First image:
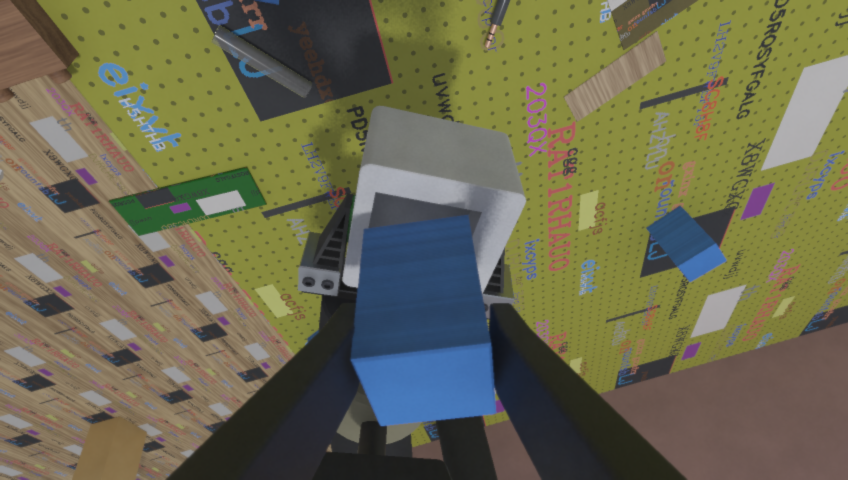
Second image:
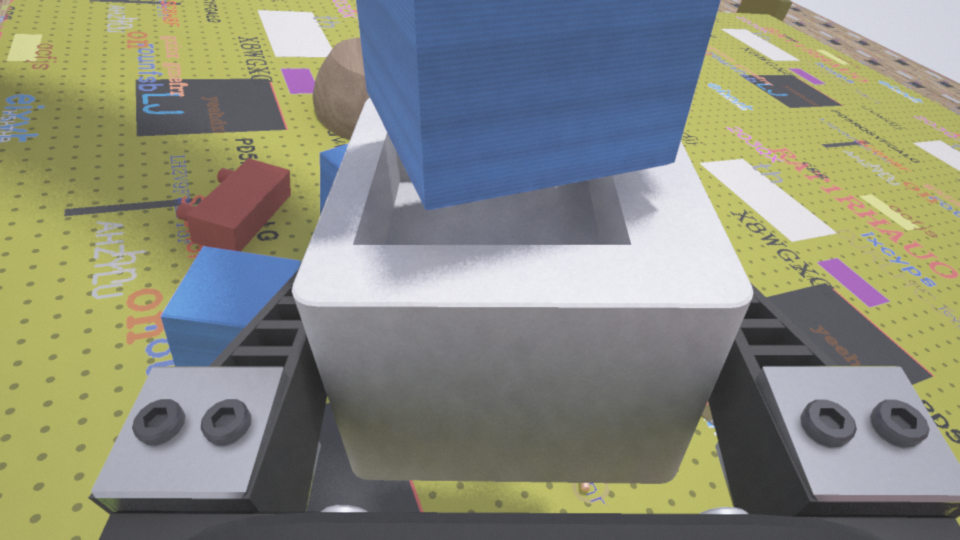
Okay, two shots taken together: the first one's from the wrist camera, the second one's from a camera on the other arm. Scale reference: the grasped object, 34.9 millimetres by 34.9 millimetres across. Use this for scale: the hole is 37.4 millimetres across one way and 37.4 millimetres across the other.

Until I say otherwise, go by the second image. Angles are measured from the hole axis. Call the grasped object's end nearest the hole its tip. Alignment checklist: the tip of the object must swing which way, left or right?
right
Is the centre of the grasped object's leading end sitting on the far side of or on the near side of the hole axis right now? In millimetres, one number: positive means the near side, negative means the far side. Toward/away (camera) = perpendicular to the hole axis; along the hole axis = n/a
0
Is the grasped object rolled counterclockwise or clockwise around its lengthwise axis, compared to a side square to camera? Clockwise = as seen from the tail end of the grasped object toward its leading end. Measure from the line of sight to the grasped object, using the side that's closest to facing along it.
Counterclockwise
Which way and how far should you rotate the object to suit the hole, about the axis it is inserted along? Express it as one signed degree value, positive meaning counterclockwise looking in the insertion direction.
-21°
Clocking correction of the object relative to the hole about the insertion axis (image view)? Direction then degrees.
CW 21 deg
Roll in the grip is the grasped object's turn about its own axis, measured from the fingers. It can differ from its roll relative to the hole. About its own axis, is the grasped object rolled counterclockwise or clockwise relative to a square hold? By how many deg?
8 degrees counterclockwise
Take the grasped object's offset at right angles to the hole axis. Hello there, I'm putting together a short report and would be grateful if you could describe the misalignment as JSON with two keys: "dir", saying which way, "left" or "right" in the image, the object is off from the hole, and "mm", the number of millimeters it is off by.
{"dir": "right", "mm": 2}
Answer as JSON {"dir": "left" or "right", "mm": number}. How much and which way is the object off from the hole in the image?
{"dir": "right", "mm": 2}
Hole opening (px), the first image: [417, 242]
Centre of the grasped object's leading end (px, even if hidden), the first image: [423, 258]
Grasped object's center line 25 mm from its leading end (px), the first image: [425, 312]
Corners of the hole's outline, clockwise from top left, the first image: [375, 191], [482, 212], [453, 284], [360, 268]
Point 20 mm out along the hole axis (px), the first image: [417, 281]
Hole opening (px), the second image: [492, 170]
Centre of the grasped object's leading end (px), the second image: [506, 127]
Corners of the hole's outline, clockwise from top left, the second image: [391, 116], [595, 115], [631, 245], [352, 244]
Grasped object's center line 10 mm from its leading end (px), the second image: [510, 61]
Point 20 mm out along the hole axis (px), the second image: [491, 42]
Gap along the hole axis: 8 mm
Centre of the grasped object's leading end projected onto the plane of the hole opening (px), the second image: [505, 171]
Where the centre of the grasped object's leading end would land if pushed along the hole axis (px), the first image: [423, 243]
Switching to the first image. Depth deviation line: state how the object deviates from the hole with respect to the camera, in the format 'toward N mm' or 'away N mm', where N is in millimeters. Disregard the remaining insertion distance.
away 1 mm
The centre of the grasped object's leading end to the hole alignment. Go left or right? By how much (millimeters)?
2 mm left
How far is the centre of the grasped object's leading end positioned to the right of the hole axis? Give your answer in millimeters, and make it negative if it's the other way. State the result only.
2
